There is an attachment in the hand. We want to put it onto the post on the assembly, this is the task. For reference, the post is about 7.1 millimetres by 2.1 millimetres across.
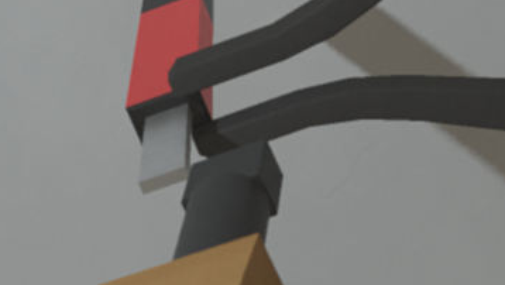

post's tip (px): (163, 180)
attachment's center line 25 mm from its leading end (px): (216, 264)
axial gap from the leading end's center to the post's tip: 4.1 mm
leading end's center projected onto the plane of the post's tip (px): (237, 157)
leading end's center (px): (237, 169)
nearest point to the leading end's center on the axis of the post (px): (162, 193)
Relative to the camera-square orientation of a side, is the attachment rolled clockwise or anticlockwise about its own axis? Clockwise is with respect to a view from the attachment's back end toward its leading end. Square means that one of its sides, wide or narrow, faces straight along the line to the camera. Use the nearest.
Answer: anticlockwise
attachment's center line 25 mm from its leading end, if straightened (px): (240, 257)
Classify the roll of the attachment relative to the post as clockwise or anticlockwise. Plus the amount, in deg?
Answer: anticlockwise, 3°
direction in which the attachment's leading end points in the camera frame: [0.12, -0.42, 0.90]
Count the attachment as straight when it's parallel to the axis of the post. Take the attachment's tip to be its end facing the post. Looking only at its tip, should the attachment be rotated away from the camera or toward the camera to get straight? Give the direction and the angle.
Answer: Away from the camera, 3°
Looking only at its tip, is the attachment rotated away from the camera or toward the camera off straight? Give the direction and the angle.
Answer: Toward the camera, 3°
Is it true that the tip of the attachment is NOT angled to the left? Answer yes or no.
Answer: yes
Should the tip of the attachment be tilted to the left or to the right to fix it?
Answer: The tip should be tilted to the left.
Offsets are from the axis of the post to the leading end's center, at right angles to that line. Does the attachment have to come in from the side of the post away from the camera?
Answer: No
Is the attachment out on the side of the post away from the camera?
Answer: No
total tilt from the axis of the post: 7°
